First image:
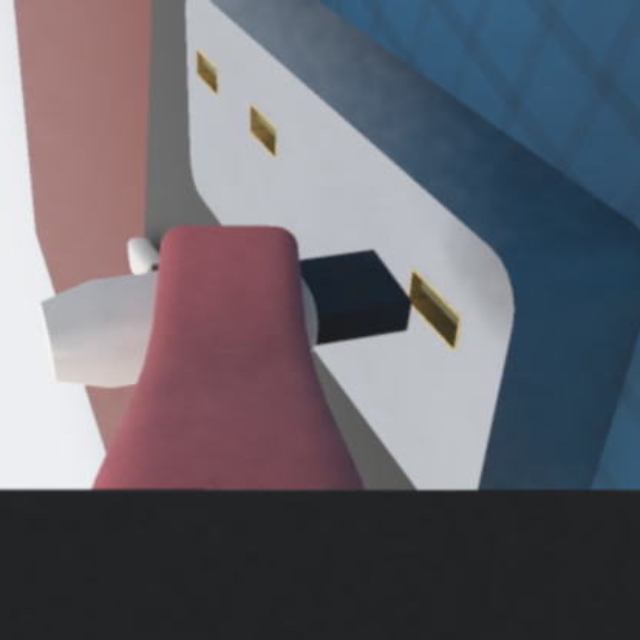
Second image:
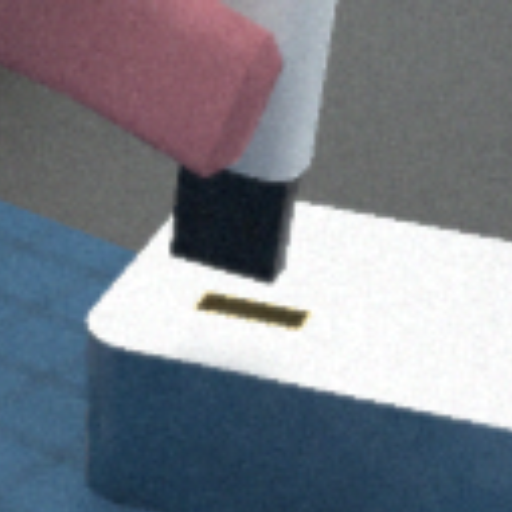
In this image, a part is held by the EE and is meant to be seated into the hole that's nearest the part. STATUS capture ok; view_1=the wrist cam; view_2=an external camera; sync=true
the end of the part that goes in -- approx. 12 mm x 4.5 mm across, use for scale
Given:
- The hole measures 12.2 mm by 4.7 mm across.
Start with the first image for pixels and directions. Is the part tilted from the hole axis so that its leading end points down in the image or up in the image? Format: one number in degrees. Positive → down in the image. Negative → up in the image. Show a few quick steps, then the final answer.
Leading end at [391, 288]
30 mm back along its center line: [150, 325]
If it were straight, that would be at [155, 336]
The difference has a component of 11.5 px up in the image
At about 8.8 px/mm, that's 11.5 / 8.8 = 1.3 mm
Its tail end leans asin(1.3 / 30) = 2° that way, so its leading end points down in the image
Final answer: 2

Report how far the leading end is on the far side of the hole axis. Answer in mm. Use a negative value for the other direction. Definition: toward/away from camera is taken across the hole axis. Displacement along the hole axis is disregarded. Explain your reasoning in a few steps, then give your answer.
The first image: leading end at [391, 288], hole at [433, 309]
The second image: leading end at [226, 263], hole at [252, 310]
Let g be the gap along the axis, d the offset away from the first image's camera, and s the offset downward in the first image
s ≈ -3.5 mm
In the first image it looks 4.5 mm out along the axis: 0.88 g + 0.47 d + 0.01 s = 4.5
In the second image it looks -3.1 mm across the axis (right is positive): 0.94 d - 0.34 s = -3.1
Solving: g = 7.6 mm, d = -4.6 mm
Final answer: -4.6

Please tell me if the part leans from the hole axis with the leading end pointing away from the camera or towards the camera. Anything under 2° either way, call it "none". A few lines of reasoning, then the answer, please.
If it were straight, the part would be seen about 64° from end-on
It's seen about 68° from end-on
Its tail end leans 68 - 64 = 4° away from the camera, so its leading end points towards the camera
Final answer: Towards
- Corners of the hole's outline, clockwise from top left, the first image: [412, 270], [459, 318], [454, 349], [408, 300]
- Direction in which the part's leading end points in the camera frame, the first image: [0.96, -0.17, 0.24]
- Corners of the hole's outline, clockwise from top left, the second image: [207, 291], [311, 312], [299, 330], [193, 309]
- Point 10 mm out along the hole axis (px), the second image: [259, 224]
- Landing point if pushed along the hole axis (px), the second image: [222, 329]
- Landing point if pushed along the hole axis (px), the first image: [445, 278]
